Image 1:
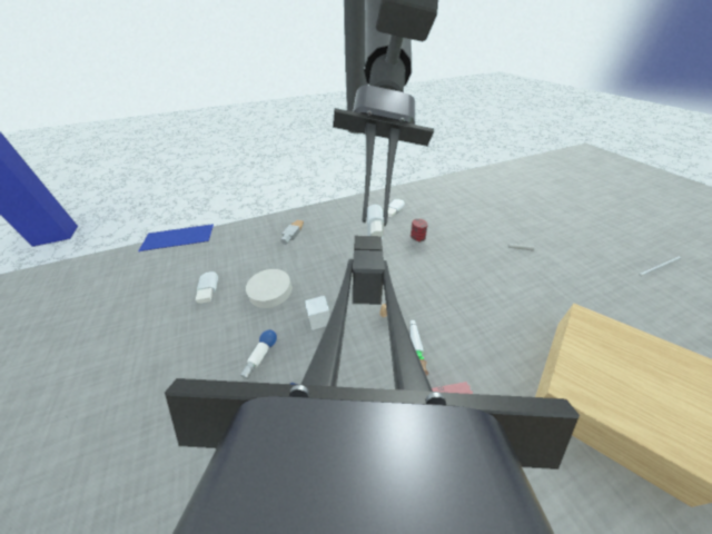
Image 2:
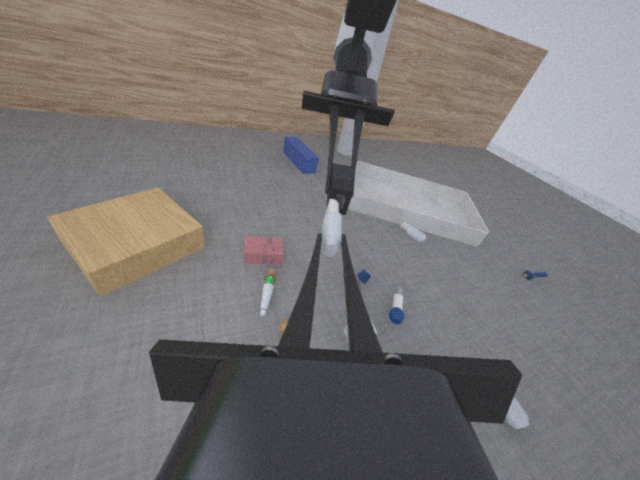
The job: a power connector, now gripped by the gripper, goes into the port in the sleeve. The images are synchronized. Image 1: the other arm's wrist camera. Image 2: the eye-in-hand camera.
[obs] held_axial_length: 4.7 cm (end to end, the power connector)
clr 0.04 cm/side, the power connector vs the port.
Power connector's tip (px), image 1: [376, 240]
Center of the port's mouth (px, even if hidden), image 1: [367, 252]
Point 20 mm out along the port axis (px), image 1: [366, 238]
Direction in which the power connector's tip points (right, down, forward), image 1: [-0.03, 0.56, -0.83]
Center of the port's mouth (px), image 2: [339, 202]
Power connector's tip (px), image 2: [332, 207]
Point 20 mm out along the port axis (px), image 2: [339, 218]
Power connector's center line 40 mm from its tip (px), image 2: [330, 243]
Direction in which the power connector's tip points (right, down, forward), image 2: [0.06, -0.73, 0.68]
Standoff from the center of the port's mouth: 12 mm
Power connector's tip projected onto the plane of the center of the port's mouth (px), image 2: [332, 198]
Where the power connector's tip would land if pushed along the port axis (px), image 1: [377, 248]

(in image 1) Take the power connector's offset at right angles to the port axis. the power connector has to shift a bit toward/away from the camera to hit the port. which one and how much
away, 3 mm

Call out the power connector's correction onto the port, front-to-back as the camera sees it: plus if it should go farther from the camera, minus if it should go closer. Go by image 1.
+3 mm

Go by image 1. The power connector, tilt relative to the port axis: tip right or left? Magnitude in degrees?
0°
